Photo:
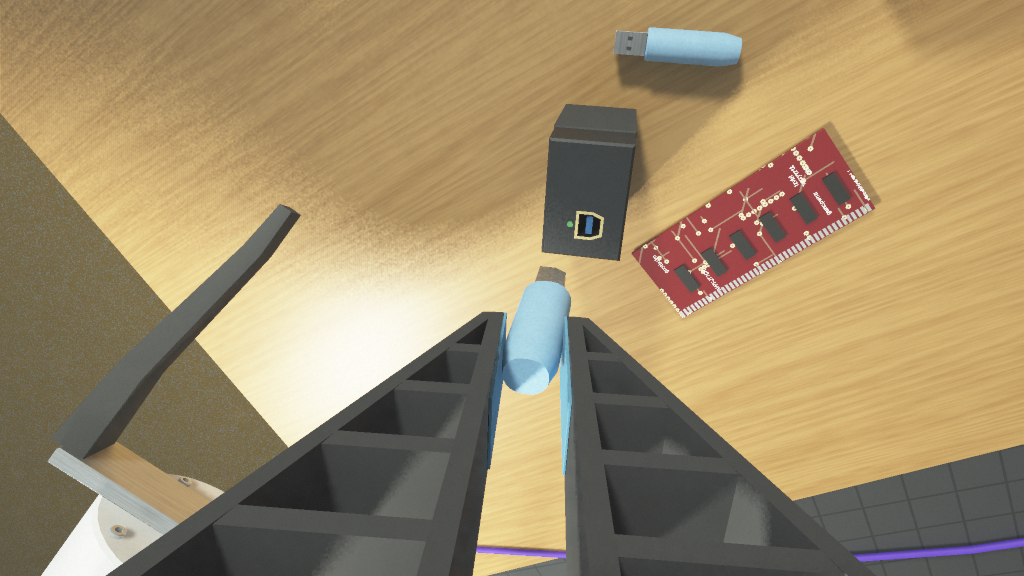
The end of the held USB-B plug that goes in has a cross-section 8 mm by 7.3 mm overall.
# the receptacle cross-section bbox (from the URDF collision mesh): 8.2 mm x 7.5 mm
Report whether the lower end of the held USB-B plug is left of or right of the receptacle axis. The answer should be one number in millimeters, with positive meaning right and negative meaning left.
-7.4
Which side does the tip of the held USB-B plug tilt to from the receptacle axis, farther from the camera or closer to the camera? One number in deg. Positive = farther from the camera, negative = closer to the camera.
0
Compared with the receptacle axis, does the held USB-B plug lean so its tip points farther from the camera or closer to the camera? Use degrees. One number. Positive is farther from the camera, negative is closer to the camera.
0
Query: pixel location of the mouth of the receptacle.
(589, 226)
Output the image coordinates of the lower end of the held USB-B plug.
(552, 279)
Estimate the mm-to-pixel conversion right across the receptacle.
2.9
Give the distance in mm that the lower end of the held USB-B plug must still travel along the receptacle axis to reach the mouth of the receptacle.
44.5 mm
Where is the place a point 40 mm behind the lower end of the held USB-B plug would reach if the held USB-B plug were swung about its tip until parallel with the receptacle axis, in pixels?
(530, 358)
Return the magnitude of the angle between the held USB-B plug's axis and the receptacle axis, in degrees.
1 deg
